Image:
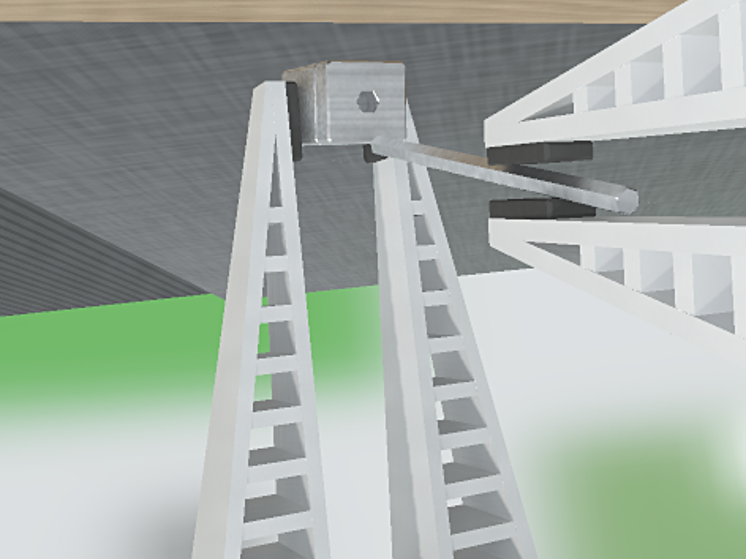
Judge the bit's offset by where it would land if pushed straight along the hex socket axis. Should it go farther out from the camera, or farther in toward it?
Farther in toward the camera, 1 mm.

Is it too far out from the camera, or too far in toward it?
Too far out from the camera, 1 mm.

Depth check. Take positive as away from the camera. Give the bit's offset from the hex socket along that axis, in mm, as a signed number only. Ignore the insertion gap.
+1

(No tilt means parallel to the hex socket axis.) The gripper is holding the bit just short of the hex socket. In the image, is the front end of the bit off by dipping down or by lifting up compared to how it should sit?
up

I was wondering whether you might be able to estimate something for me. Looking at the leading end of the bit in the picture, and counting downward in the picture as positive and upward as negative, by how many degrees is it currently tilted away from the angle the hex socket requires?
-6°

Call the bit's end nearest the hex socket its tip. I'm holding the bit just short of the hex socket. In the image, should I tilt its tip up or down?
Down

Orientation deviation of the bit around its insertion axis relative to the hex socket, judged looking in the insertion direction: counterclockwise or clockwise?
clockwise

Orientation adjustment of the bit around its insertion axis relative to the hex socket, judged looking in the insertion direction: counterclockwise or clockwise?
counterclockwise

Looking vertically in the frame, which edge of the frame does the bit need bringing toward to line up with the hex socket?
The top edge

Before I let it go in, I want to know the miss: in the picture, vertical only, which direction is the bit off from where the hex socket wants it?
Down
